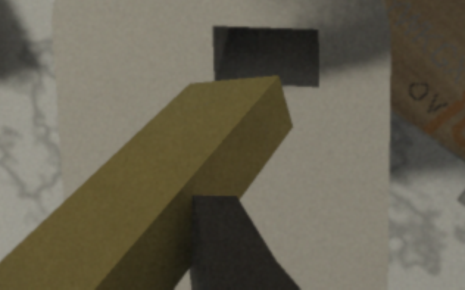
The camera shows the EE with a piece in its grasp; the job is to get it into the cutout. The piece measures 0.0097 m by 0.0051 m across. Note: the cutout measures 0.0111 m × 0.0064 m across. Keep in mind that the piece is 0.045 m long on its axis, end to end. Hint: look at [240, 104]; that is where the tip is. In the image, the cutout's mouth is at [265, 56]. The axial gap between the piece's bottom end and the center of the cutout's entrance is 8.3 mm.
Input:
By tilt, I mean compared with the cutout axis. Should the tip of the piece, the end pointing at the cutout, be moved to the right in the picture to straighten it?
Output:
No
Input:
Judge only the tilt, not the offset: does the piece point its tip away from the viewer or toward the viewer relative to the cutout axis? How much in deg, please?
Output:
3.9 degrees toward
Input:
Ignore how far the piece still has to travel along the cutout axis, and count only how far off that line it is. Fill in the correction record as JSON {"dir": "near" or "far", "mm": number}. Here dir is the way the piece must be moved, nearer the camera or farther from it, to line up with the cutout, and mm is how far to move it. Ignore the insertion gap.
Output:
{"dir": "near", "mm": 1.7}
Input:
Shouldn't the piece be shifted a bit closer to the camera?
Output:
Yes
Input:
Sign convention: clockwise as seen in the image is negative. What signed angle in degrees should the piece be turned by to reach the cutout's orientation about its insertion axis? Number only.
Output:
-15.3
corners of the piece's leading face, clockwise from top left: [189, 83], [278, 75], [293, 126], [203, 131]
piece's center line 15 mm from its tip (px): [168, 184]
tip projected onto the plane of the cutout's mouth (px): [247, 68]
